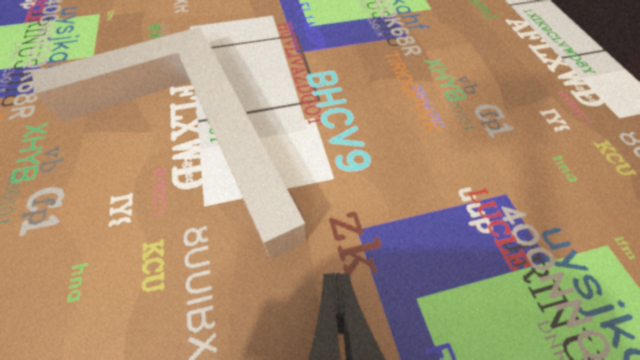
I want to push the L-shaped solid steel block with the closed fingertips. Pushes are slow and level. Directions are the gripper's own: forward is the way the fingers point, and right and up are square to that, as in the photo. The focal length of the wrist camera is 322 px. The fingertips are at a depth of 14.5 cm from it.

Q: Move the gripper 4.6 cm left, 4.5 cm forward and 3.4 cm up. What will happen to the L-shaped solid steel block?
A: It slides along with almost no turn.
